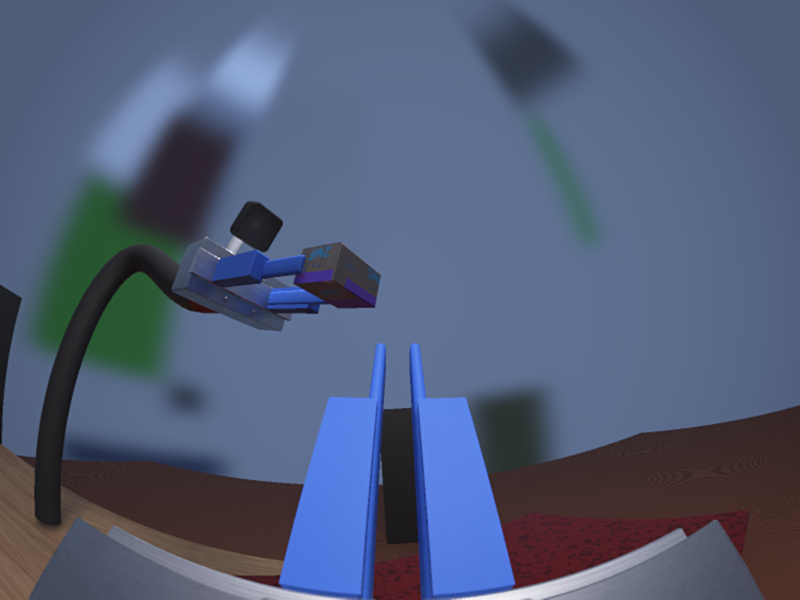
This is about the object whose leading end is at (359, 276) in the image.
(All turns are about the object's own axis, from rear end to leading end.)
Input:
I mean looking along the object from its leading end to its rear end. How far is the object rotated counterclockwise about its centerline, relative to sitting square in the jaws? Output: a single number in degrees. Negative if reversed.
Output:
+1

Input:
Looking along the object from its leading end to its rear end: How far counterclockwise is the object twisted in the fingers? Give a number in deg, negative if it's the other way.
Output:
+1
